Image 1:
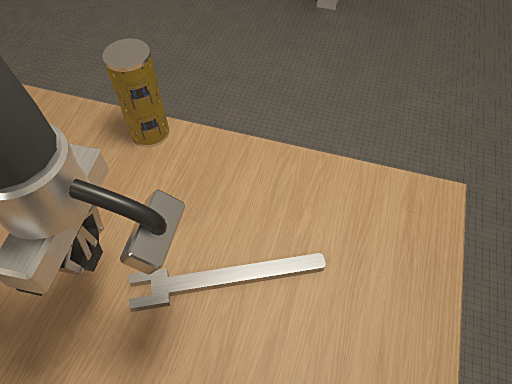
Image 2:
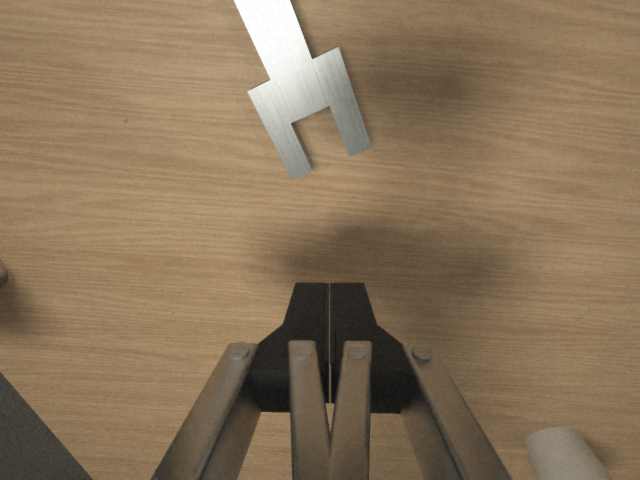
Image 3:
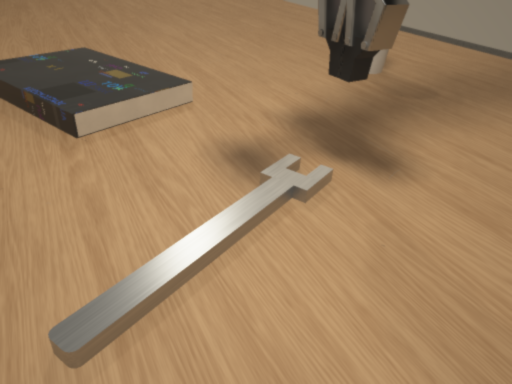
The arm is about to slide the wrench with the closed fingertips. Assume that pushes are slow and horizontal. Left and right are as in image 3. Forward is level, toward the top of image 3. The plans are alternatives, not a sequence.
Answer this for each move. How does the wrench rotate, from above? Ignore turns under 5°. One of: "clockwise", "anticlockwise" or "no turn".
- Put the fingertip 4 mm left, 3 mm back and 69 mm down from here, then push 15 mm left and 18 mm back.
no turn
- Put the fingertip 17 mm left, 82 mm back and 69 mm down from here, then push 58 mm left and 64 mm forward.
anticlockwise
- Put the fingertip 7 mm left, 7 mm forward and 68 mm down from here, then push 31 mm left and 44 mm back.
no turn
